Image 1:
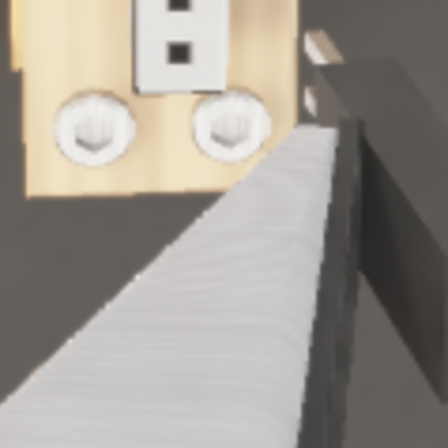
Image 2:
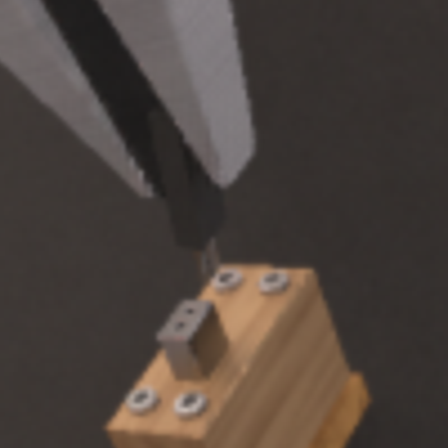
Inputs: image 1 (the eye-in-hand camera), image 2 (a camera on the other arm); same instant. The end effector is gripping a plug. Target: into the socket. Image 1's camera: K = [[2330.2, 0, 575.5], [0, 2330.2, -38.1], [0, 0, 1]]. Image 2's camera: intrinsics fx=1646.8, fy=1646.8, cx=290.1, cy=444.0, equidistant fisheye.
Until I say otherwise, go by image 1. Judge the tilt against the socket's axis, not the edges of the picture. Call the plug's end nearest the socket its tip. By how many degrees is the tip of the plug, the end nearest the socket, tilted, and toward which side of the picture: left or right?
10° to the left
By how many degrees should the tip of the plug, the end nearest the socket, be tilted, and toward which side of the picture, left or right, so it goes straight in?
10° to the right
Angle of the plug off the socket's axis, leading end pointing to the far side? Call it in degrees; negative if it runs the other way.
-1
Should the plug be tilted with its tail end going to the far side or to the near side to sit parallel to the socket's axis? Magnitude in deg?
near side, 1°
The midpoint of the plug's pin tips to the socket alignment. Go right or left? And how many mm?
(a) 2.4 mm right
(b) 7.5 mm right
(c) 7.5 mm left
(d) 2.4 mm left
c
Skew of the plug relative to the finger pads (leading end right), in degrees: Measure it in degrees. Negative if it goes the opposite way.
-19
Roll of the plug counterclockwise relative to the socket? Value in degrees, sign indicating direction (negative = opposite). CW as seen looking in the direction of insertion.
+1
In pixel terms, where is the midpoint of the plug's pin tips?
(313, 67)
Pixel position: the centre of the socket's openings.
(179, 28)
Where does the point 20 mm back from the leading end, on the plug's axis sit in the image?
(417, 218)
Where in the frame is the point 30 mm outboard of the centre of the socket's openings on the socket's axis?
(207, 266)
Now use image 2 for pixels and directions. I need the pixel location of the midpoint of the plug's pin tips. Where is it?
(211, 276)
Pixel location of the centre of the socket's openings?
(184, 317)
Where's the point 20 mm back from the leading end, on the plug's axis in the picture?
(188, 168)
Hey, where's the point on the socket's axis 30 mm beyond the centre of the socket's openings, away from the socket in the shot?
(118, 157)
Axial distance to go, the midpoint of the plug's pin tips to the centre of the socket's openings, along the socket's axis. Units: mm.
7.8 mm
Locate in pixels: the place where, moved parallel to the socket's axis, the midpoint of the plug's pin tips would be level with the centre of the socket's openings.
(227, 317)
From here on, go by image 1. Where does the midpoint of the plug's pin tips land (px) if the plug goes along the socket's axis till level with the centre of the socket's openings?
(301, 15)
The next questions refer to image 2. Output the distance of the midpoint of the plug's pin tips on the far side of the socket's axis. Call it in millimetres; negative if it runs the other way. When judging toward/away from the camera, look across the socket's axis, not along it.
-4.3
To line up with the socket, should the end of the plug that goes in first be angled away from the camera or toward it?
toward
